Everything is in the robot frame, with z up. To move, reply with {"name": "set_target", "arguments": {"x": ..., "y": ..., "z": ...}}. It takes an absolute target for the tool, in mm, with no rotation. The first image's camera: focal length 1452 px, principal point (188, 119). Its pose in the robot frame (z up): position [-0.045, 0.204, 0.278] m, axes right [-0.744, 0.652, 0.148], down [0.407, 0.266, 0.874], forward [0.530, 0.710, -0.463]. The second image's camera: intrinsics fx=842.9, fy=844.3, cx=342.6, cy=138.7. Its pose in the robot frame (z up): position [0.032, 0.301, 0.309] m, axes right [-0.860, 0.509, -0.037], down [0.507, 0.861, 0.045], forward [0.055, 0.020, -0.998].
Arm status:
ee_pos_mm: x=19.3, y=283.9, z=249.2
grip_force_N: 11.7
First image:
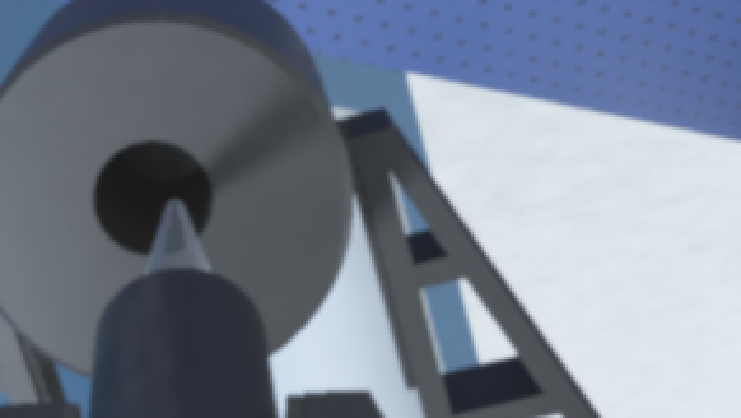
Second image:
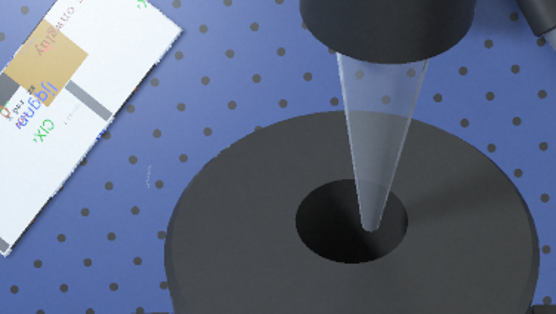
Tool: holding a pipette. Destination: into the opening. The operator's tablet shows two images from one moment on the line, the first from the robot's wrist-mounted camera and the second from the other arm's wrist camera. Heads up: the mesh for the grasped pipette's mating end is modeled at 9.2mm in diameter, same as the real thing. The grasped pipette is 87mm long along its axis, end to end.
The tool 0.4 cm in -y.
{"name": "set_target", "arguments": {"x": 19.3, "y": 279.9, "z": 249.2}}
